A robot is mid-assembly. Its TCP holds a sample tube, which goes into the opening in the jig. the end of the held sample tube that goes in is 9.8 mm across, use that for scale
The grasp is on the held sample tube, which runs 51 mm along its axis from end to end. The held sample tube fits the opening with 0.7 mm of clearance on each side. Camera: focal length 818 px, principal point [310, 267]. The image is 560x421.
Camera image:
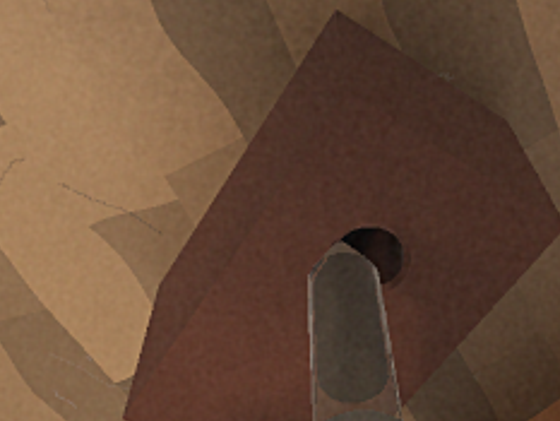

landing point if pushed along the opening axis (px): [338, 227]
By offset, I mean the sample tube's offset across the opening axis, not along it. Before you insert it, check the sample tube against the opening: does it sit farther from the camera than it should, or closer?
Closer
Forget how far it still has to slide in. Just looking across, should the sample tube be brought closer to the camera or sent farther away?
farther away
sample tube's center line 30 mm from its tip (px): [354, 386]
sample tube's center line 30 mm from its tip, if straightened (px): [350, 383]
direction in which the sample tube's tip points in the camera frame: [-0.02, -0.54, 0.84]
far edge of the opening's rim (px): [371, 290]
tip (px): [340, 249]
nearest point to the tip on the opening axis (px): [371, 283]
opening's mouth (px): [368, 261]
